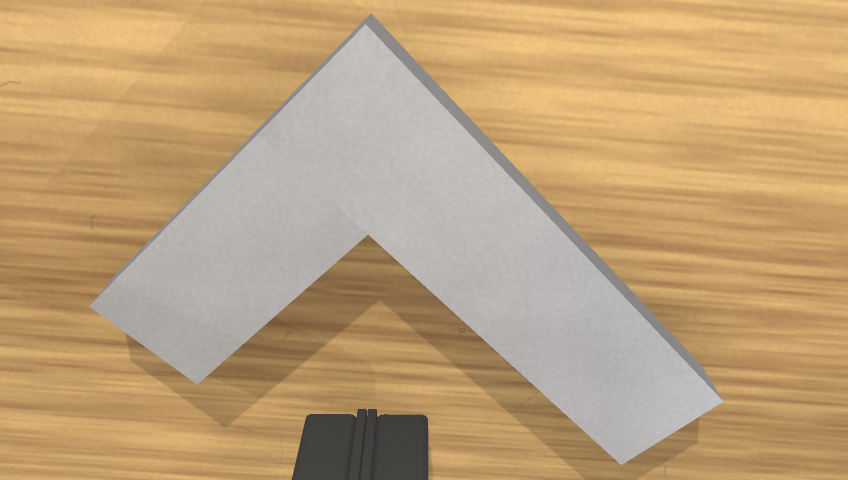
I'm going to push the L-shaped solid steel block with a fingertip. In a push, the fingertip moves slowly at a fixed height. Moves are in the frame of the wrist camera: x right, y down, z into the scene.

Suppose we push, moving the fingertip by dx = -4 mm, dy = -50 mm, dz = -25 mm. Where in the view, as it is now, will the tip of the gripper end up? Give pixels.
[330, 148]

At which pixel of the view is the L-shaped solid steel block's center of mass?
[421, 263]

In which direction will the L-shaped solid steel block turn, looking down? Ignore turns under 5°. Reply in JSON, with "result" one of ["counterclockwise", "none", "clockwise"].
{"result": "clockwise"}
